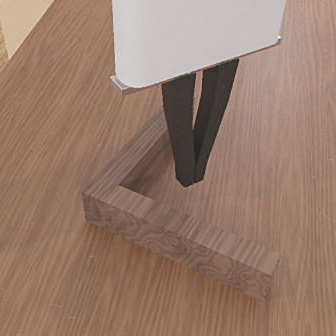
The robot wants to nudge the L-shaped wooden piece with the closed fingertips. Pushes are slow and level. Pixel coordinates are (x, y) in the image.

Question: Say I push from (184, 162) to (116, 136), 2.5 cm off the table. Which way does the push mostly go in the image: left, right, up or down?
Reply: left

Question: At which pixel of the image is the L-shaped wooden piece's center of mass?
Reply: (162, 190)

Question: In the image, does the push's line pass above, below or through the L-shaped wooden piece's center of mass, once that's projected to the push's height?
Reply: Above it

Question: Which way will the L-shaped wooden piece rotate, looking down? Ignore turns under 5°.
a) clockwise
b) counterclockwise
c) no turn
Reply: b
